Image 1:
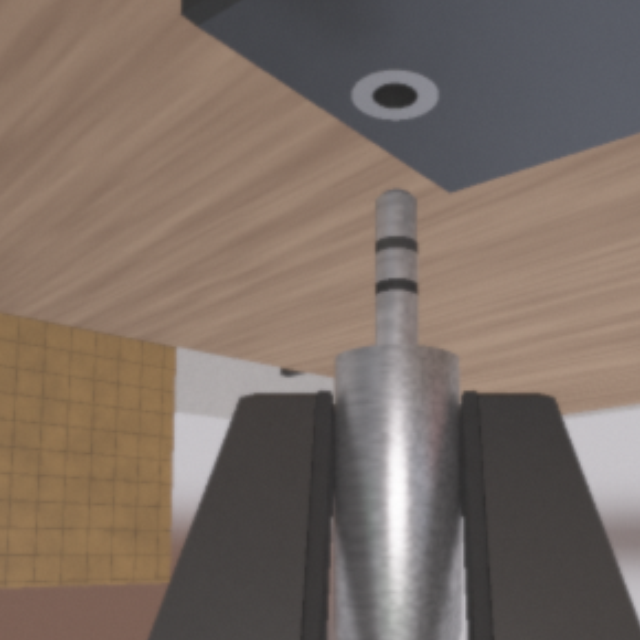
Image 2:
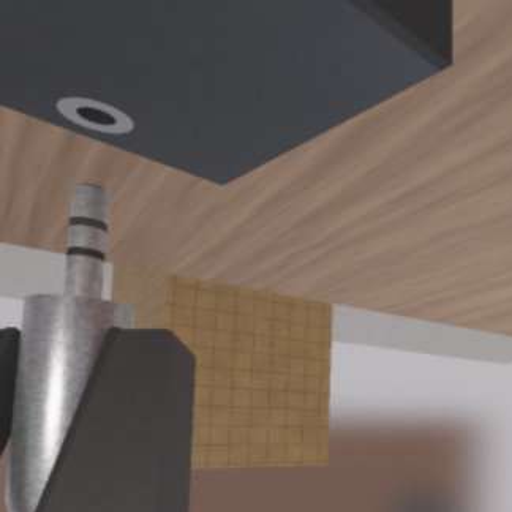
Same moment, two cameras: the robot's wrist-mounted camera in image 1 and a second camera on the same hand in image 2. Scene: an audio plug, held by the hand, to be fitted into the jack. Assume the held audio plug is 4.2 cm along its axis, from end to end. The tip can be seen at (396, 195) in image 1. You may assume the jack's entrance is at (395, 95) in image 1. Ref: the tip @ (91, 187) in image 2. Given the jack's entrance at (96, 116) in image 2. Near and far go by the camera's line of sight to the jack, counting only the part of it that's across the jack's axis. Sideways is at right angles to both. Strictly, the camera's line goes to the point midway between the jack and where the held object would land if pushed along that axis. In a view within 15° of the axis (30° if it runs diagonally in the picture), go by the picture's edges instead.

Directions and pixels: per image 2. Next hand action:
It's lined up and straight, so slide it straight in.
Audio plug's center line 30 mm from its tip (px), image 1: (397, 559)
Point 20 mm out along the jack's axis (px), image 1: (395, 327)
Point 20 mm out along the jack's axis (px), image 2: (82, 281)
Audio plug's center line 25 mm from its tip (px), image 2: (74, 402)
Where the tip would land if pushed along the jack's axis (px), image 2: (97, 116)
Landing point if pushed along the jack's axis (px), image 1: (396, 96)
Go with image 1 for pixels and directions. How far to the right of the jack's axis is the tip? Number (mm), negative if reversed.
0.1
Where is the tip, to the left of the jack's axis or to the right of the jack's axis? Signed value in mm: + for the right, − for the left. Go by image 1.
0.1
